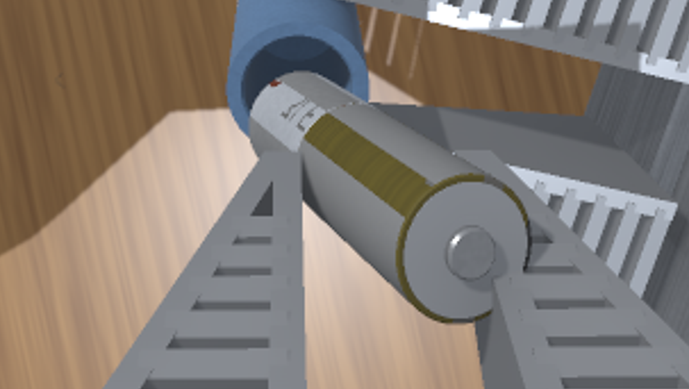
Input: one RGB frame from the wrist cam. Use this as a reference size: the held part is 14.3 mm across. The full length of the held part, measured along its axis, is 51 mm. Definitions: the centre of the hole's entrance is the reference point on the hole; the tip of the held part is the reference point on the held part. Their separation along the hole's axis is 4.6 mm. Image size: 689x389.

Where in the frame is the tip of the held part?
[297, 123]

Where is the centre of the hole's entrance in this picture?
[298, 90]

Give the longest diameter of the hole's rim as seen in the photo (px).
109

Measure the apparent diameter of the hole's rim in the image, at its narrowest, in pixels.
102

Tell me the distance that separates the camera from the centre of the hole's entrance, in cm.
16.1 cm

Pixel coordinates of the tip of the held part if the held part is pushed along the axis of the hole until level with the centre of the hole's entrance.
[297, 108]

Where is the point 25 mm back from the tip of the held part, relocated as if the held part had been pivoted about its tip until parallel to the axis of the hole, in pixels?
[299, 218]

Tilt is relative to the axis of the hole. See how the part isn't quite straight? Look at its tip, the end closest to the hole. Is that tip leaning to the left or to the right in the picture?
Left

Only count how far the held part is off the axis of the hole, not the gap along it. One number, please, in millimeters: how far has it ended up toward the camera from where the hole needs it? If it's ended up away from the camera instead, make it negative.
-2.8 mm

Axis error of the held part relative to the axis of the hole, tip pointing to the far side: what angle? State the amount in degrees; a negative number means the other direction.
10
